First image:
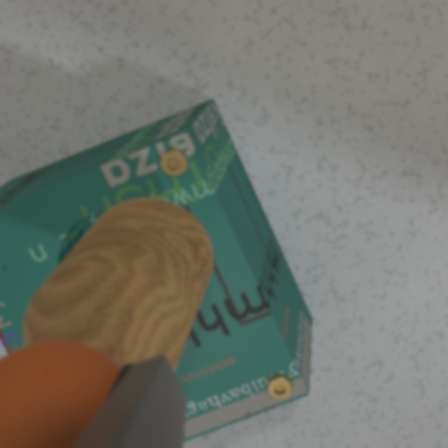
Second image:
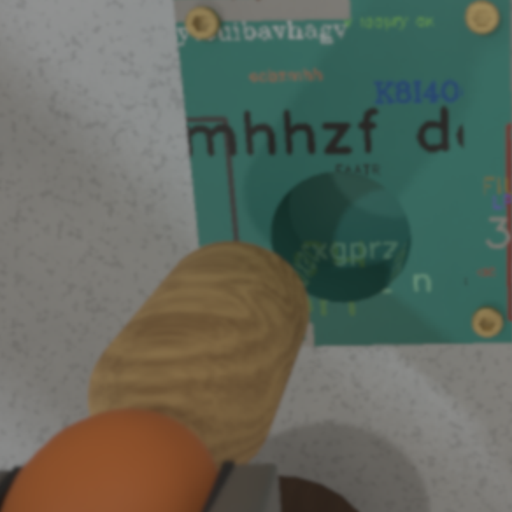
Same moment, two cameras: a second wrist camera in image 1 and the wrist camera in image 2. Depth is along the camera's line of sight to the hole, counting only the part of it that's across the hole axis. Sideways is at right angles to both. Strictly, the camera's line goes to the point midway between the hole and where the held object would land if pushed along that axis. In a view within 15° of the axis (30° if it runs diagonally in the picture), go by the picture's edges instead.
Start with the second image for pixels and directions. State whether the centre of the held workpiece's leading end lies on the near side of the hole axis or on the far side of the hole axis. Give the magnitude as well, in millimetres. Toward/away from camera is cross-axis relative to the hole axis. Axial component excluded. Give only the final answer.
13 mm to the far side
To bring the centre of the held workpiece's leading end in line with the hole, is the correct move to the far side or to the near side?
near side
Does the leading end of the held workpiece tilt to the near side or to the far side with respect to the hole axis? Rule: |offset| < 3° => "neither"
neither
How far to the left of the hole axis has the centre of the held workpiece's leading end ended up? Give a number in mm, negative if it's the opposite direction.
12
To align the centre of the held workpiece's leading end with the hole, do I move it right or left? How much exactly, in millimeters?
12 mm right
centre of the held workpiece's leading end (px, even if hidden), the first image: [150, 256]
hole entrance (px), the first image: [118, 265]
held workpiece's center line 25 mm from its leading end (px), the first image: [112, 321]
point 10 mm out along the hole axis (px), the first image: [105, 285]
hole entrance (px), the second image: [340, 238]
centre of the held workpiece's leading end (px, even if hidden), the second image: [236, 309]
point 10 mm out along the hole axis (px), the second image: [332, 258]
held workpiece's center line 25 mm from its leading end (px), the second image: [192, 384]
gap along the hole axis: 19 mm
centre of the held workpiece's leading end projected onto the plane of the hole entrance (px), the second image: [262, 264]
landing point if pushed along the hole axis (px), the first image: [170, 221]
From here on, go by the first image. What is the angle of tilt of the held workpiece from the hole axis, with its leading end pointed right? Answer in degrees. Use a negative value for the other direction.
1
